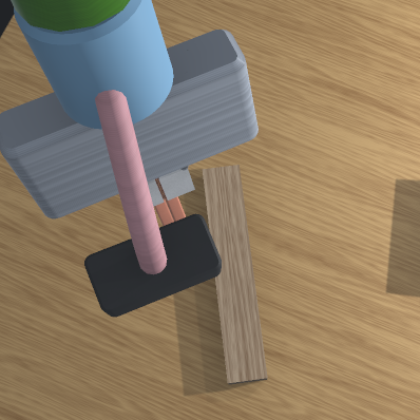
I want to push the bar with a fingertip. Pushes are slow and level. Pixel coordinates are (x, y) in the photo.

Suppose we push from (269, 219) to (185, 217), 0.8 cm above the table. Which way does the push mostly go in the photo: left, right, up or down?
left

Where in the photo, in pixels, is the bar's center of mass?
(234, 271)

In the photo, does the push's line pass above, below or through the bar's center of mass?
Above it

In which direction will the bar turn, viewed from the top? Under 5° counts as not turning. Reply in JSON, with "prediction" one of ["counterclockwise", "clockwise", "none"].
{"prediction": "counterclockwise"}
